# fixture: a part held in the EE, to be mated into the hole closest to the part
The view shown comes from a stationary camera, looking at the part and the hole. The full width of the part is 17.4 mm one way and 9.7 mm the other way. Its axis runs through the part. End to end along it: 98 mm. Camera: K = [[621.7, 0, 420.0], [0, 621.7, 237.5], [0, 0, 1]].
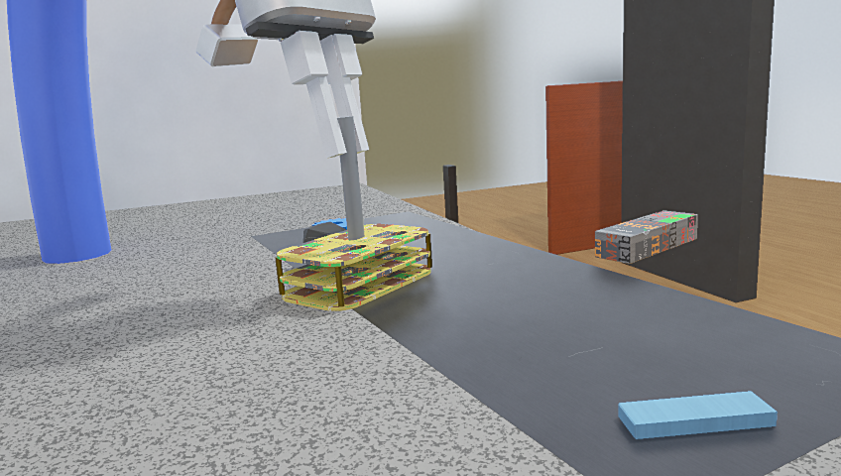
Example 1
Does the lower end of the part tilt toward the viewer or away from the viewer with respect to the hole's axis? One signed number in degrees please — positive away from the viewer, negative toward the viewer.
2
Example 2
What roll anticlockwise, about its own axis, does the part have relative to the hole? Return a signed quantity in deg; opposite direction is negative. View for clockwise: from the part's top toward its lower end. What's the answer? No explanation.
0
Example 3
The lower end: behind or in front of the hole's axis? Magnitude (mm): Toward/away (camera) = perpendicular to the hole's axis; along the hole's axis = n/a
Can't tell exactly from this view: probably between 5 mm in front and 11 mm behind. A closer look or another angle would help.
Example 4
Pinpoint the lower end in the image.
(356, 237)
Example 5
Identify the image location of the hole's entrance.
(357, 247)
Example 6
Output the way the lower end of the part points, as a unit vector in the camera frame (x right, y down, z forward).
[0.07, 0.96, 0.25]
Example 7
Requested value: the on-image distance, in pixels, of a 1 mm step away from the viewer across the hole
0.3
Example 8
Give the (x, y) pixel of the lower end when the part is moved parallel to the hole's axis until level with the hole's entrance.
(357, 247)
